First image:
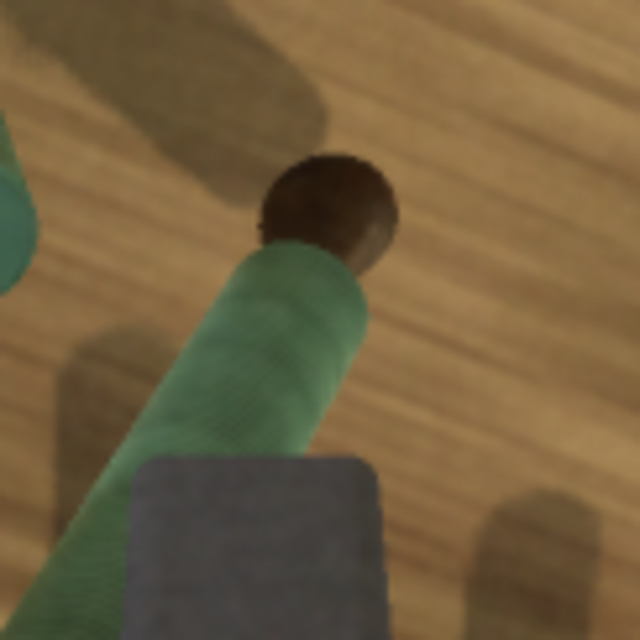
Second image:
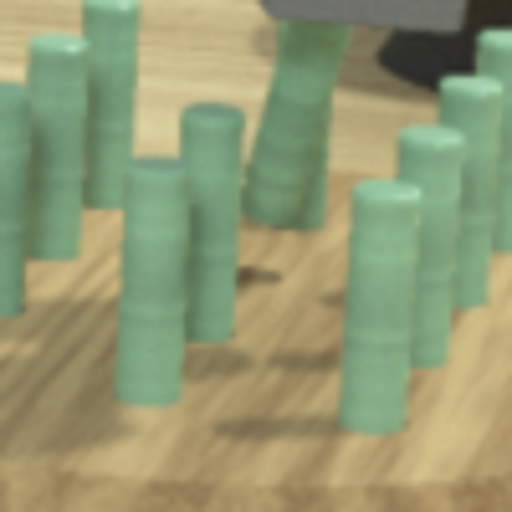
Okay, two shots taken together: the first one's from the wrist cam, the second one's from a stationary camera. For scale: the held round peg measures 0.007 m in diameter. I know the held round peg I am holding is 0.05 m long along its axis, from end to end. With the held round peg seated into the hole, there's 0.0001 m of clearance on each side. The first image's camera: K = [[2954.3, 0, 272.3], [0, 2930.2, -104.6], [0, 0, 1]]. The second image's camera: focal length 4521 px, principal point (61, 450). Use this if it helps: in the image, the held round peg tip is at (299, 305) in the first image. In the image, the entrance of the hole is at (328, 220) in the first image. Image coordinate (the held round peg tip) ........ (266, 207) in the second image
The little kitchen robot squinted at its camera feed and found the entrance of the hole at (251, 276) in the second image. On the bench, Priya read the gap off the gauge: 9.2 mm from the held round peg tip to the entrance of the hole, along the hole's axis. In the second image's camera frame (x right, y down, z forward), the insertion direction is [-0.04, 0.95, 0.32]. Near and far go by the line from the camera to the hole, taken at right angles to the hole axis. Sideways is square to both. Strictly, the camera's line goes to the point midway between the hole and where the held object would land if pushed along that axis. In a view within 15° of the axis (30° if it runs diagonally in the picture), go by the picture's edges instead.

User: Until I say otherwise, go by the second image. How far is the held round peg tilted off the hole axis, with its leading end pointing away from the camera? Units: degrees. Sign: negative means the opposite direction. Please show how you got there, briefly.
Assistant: If it were straight, the held round peg would be seen about 75° from end-on
It's seen about 50° from end-on
Its rear end leans 75 - 50 = 25° towards the camera, so its leading end points away from the camera
Final answer: 25
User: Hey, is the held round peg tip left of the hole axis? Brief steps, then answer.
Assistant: Leading end at (266, 207), hole at (251, 276)
Gap along the axis ≈ 9.2 mm
Pushed straight in, it lands at (262, 284)
Its miss has a component of 11.6 px right
Scale that way ≈ 8.73 px/mm
Offset = 11.6 / 8.73 = 1.3 mm
Final answer: No
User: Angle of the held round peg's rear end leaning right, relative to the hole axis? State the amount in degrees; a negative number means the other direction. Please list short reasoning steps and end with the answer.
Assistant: Leading end at (266, 207)
20 mm back along its center line: (305, 74)
If it were straight, that would be at (275, 35)
The difference has a component of 31.1 px right
At about 8.99 px/mm, that's 31.1 / 8.99 = 3.5 mm
Its rear end leans asin(3.5 / 20) = 10° that way, so its leading end points left
Final answer: 10
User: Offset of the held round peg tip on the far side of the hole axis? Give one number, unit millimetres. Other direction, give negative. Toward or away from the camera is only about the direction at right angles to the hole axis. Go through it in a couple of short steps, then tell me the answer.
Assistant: The second image: leading end at (266, 207), hole at (251, 276)
The first image: leading end at (299, 305), hole at (328, 220)
Let g be the gap along the axis, d the offset away from the second image's camera, and s the offset to the right in the second image
s ≈ 1.3 mm
In the second image it looks 7.9 mm out along the axis: 0.96 g + 0.28 d = 7.9
In the first image it looks -3.3 mm across the axis (right is positive): 0.72 d - 0.7 s = -3.3
Solving: g = 9.2 mm, d = -3.3 mm
Final answer: -3.3
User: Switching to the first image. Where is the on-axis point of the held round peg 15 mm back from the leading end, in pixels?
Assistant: (209, 458)
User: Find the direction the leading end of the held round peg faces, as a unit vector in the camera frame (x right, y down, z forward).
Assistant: [0.26, -0.31, 0.91]
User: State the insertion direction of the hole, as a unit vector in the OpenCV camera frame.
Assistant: [-0.20, -0.27, 0.94]
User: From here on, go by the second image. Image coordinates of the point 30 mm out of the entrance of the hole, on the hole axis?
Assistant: (264, 21)
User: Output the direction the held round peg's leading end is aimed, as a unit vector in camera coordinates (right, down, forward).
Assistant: [-0.18, 0.70, 0.69]
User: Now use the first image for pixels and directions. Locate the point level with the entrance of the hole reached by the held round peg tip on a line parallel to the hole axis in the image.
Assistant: (260, 232)
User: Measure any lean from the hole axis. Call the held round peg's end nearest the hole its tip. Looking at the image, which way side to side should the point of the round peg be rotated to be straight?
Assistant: Left
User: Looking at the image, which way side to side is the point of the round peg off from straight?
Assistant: Right
